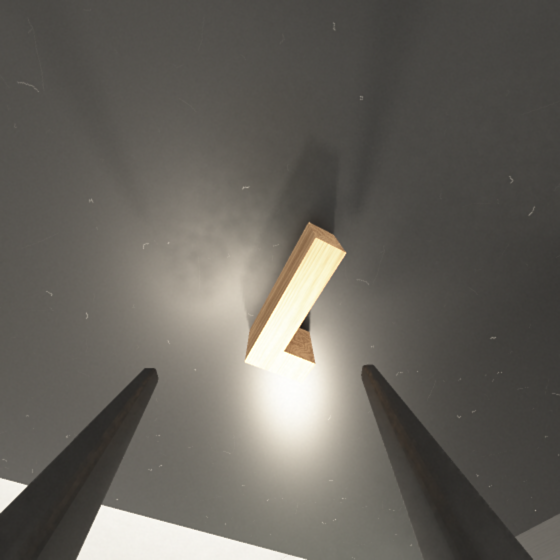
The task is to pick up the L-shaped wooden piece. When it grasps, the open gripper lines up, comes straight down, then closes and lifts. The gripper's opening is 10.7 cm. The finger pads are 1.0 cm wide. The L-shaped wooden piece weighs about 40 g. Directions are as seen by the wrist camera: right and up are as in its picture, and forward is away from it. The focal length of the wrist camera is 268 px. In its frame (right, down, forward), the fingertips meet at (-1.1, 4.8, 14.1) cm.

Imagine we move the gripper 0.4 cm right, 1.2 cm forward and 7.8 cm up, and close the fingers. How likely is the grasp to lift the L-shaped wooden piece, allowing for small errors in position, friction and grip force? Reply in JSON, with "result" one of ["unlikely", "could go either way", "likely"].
{"result": "could go either way"}
